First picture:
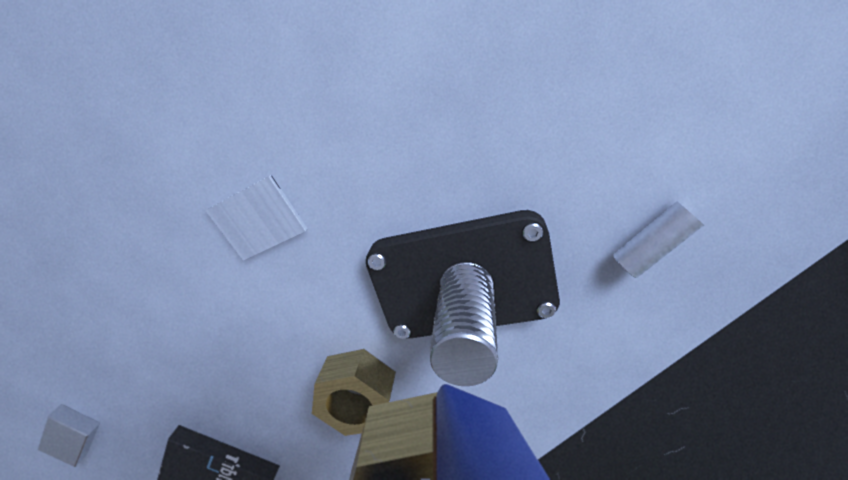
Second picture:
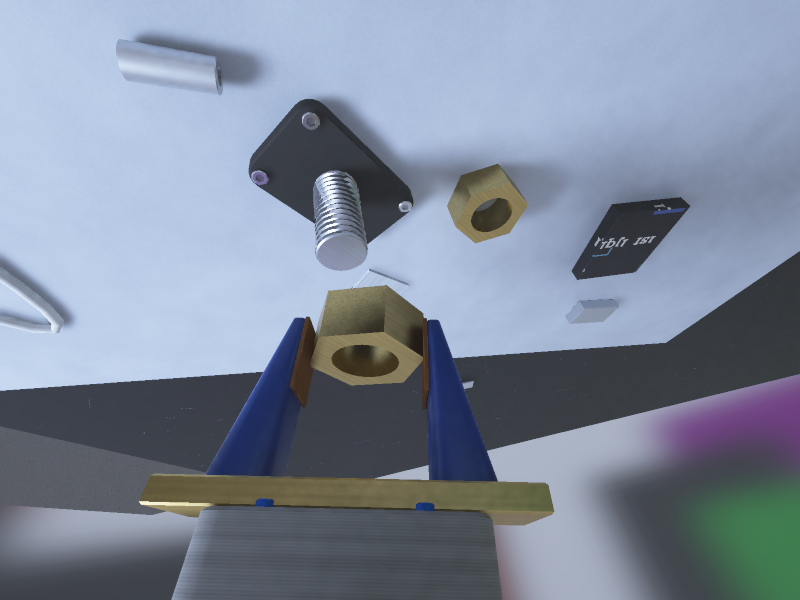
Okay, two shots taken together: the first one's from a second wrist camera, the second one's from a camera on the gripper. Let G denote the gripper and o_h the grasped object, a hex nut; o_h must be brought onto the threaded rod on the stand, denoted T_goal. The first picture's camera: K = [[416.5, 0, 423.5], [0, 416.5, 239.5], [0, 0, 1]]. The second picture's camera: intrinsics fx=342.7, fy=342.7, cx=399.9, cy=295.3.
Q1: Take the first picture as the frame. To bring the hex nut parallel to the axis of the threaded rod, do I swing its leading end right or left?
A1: right
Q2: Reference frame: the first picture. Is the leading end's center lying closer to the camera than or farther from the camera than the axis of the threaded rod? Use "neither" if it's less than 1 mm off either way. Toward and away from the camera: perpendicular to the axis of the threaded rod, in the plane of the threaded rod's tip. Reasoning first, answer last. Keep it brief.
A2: The first picture: leading end at (427, 453), threaded rod at (463, 362)
The second picture: leading end at (369, 317), threaded rod at (342, 254)
Let g be the gap along the axis, d the offset away from the first picture's camera, and s the offset to the right in the first picture
s ≈ -7.3 mm
In the first picture it looks 20.9 mm out along the axis: 0.68 g + 0.74 d + 0.03 s = 20.9
In the second picture it looks 21.9 mm out along the axis: 0.7 g - 0.32 d - 0.64 s = 21.9
Solving: g = 26.5 mm, d = 4.2 mm
Answer: farther
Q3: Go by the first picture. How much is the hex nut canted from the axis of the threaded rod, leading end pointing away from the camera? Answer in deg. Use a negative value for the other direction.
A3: 10
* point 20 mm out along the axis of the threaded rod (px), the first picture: (461, 421)
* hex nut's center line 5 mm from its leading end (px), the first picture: (427, 471)
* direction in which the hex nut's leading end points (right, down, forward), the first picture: [0.01, -0.29, 0.96]
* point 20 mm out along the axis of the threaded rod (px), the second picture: (346, 295)
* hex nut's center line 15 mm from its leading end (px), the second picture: (365, 356)
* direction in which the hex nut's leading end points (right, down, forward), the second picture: [0.02, -0.78, 0.63]
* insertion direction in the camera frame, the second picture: [-0.17, -0.78, 0.60]
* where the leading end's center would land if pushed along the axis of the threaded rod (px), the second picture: (361, 261)
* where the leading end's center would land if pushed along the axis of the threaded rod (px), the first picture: (436, 371)
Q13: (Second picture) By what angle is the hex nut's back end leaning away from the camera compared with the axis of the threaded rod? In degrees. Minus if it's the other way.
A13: -1
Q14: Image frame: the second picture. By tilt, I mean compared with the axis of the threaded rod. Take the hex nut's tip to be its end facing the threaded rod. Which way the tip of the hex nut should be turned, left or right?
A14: It should be turned to the left.
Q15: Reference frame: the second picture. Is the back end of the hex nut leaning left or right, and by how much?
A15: Left, 11°
